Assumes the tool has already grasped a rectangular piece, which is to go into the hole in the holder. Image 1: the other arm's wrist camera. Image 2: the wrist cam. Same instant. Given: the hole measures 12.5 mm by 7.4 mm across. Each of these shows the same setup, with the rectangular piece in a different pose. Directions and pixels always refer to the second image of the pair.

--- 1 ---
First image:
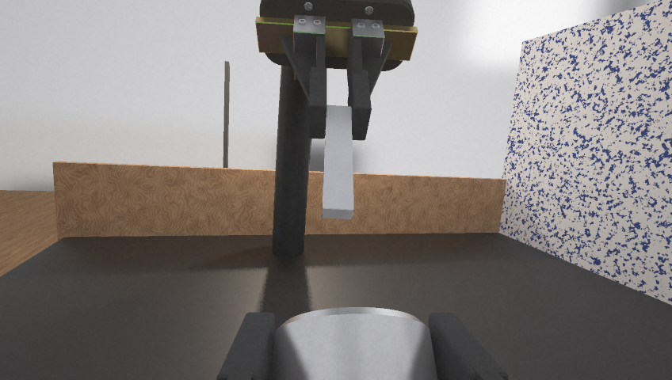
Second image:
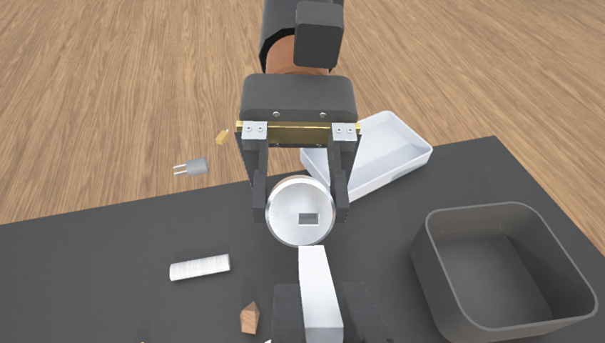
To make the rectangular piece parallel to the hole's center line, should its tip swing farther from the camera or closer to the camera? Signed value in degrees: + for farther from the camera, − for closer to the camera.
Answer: 2

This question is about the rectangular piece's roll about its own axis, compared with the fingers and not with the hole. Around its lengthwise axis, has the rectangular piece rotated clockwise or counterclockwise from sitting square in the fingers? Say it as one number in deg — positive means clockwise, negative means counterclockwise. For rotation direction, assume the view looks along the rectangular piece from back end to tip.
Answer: 0

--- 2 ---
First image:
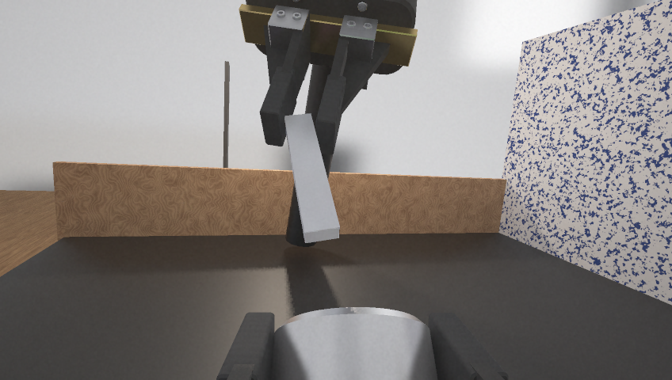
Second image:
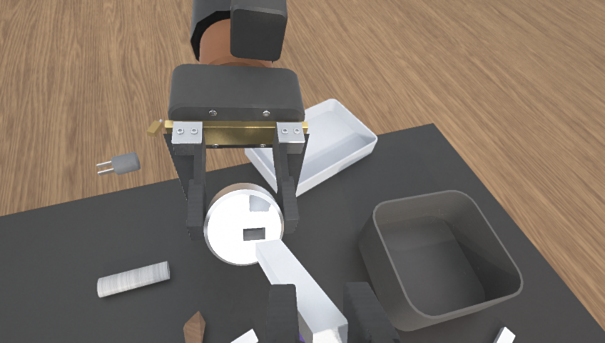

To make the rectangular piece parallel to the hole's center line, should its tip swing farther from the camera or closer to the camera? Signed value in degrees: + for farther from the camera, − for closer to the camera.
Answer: 7

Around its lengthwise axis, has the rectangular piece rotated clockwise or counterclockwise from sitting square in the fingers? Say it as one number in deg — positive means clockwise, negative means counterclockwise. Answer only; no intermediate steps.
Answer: 2
